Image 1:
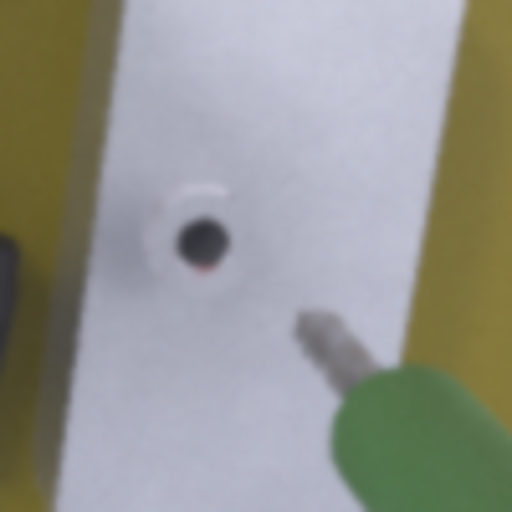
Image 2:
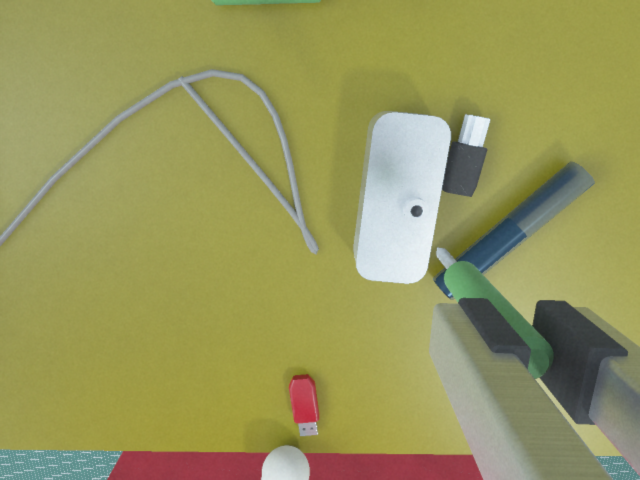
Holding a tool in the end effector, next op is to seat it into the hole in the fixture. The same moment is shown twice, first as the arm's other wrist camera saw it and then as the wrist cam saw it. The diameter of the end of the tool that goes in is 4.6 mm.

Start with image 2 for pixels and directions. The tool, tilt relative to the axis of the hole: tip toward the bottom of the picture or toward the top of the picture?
down

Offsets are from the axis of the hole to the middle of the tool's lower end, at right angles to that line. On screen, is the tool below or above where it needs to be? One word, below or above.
below

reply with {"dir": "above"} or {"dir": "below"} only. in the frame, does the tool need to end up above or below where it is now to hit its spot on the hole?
{"dir": "above"}
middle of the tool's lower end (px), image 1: [300, 311]
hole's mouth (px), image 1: [203, 244]
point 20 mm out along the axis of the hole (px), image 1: [241, 289]
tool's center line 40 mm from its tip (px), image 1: [435, 472]
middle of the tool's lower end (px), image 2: [437, 248]
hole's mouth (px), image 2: [416, 211]
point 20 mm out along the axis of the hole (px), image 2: [425, 222]
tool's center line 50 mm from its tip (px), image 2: [478, 298]
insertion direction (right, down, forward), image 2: [0.00, -0.30, 0.95]
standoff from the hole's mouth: 44.4 mm
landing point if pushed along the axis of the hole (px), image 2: [416, 219]
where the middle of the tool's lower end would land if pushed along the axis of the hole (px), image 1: [205, 207]
